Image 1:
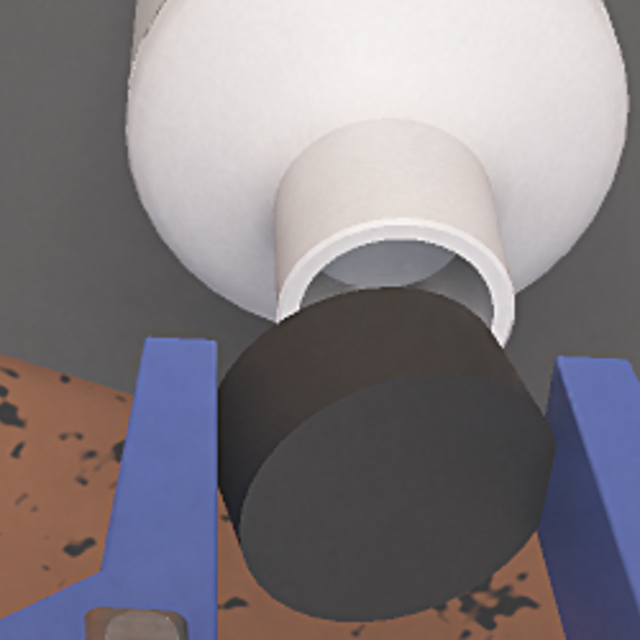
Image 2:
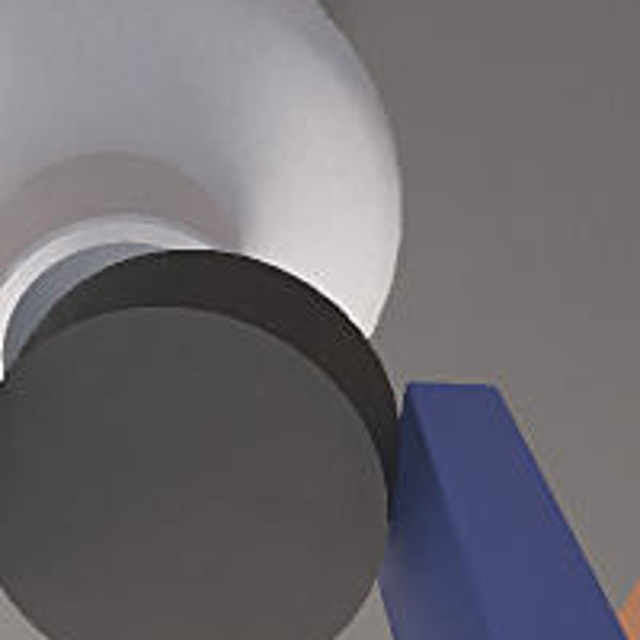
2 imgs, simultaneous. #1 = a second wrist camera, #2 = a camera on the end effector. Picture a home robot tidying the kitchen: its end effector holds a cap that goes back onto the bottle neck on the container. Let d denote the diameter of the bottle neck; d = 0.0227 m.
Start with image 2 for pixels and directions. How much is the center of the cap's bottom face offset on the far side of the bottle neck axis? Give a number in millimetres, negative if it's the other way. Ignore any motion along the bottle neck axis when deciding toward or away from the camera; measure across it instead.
1.4
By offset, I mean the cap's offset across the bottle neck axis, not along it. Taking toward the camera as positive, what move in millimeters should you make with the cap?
1.4 mm
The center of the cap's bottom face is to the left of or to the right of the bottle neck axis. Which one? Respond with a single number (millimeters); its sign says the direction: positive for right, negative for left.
4.4
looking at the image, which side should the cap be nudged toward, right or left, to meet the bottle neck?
left
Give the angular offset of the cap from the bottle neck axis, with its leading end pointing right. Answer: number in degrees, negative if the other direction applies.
14
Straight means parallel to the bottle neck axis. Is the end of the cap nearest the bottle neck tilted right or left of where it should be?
right
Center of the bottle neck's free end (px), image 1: (395, 318)
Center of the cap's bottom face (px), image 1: (355, 412)
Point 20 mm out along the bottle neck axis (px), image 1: (412, 457)
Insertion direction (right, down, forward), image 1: [0.07, -0.60, 0.79]
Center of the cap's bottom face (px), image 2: (200, 433)
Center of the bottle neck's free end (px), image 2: (122, 356)
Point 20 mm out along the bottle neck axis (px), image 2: (141, 459)
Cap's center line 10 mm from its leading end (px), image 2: (177, 490)
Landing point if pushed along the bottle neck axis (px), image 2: (181, 360)
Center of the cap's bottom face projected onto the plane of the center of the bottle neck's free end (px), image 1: (347, 314)
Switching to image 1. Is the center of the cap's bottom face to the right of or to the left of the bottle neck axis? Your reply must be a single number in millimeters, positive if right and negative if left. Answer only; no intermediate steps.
-4.5
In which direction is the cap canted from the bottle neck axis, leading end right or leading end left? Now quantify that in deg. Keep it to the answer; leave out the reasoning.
14° left
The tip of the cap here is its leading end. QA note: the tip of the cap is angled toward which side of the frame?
Left
